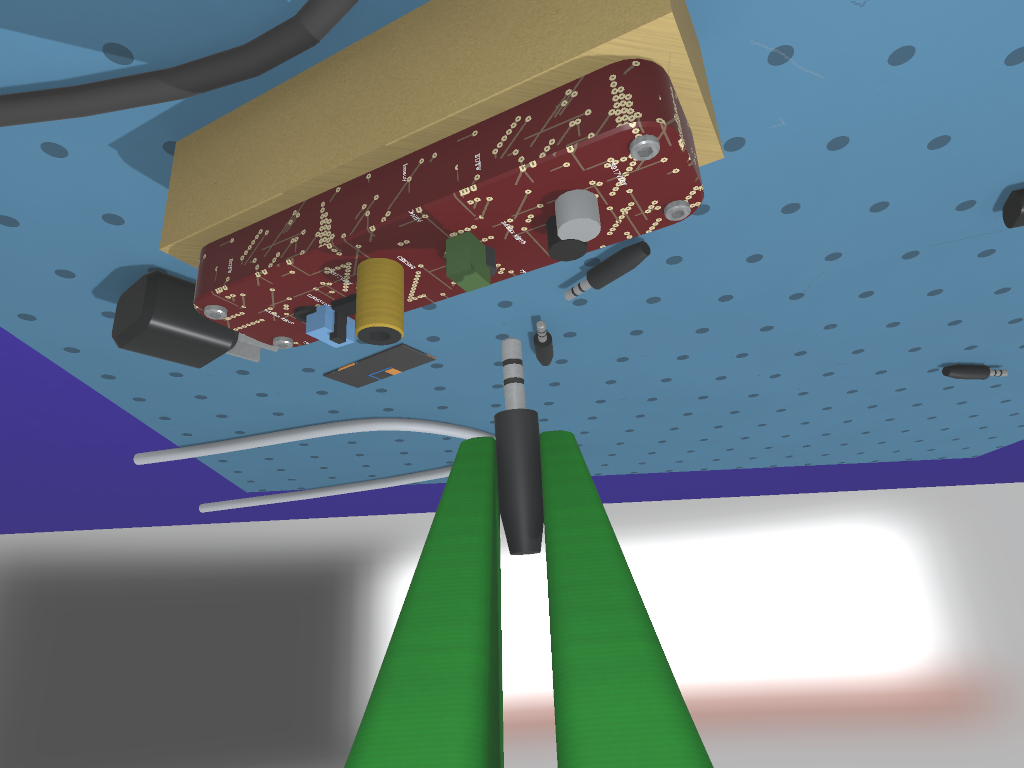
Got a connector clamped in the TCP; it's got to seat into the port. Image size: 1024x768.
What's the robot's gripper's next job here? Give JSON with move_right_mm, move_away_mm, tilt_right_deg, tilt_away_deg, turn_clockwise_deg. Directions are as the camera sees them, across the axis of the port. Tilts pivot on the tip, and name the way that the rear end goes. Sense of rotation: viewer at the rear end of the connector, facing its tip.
{"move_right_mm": -24.5, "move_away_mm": 13.6, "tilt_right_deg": 0, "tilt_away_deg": -2, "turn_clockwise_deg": 0}

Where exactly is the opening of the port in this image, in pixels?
(379,336)

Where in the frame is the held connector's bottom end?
(511,340)

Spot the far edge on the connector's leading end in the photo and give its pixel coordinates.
(510,342)

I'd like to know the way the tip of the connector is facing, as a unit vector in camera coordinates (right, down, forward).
[-0.06, -0.94, 0.33]

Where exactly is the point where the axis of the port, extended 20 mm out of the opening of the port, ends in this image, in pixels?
(378,432)

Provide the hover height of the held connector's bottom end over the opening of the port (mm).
7.7 mm

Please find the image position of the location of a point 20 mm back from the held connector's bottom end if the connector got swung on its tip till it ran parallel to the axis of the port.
(518,448)

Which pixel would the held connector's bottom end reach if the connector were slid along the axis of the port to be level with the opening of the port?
(508,301)

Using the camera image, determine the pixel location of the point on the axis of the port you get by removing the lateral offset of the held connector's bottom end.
(379,372)
